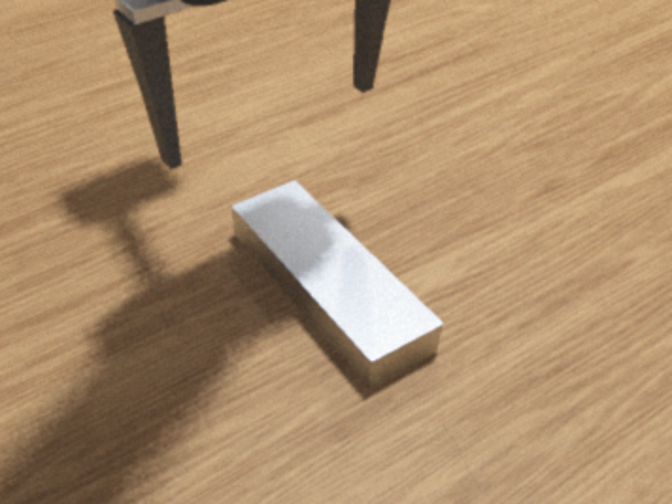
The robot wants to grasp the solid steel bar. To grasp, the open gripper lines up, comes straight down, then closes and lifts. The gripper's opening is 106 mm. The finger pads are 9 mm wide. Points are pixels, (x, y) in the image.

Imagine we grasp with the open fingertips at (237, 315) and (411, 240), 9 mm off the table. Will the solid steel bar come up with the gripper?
Yes.
